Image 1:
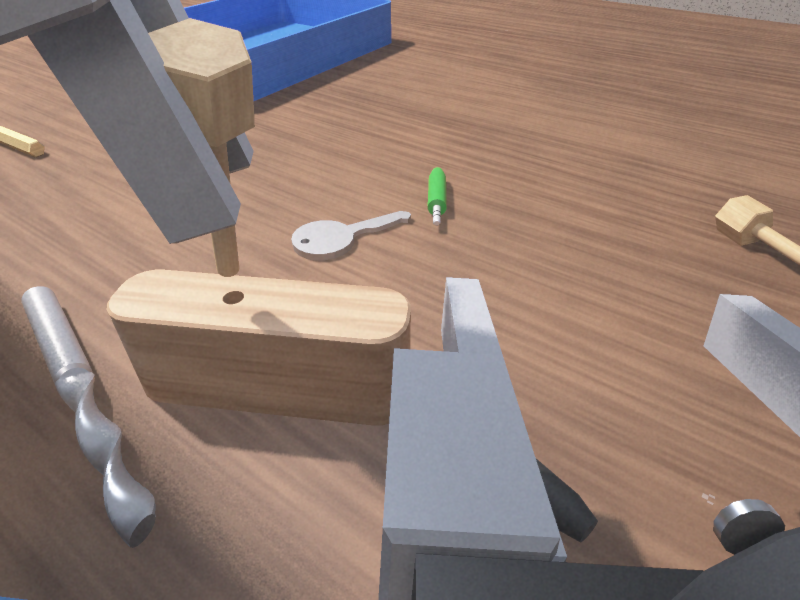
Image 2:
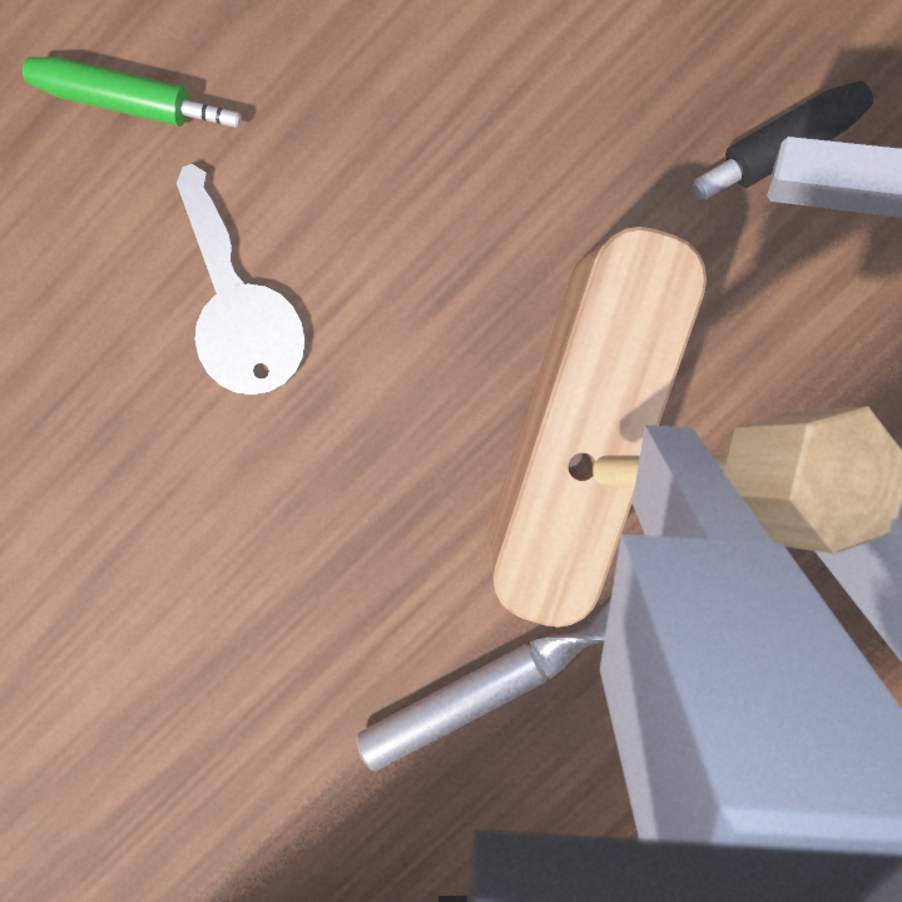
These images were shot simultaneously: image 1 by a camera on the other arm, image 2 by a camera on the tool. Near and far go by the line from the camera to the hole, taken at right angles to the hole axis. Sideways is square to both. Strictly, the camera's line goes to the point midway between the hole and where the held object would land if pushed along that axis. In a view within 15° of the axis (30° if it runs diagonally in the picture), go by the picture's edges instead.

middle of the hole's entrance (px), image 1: [233, 297]
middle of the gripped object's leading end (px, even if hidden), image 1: [228, 269]
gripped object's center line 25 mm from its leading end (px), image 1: [219, 204]
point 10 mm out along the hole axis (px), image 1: [226, 269]
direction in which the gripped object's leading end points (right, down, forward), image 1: [-0.18, 0.56, 0.81]
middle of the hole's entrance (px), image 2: [582, 466]
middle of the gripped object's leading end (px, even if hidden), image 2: [605, 470]
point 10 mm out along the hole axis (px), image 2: [590, 474]
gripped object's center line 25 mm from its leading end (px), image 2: [675, 473]
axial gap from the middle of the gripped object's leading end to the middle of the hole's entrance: 12 mm
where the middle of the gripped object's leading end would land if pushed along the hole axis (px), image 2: [595, 461]
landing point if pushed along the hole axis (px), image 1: [236, 302]
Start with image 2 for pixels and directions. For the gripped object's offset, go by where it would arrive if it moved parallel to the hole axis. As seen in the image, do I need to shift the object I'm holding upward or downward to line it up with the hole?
downward
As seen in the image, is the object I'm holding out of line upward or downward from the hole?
upward
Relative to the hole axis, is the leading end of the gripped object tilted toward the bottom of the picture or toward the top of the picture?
down
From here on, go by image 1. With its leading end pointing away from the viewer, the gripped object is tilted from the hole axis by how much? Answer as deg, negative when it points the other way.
18
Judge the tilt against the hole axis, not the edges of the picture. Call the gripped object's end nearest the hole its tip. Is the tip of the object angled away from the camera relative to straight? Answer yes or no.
yes
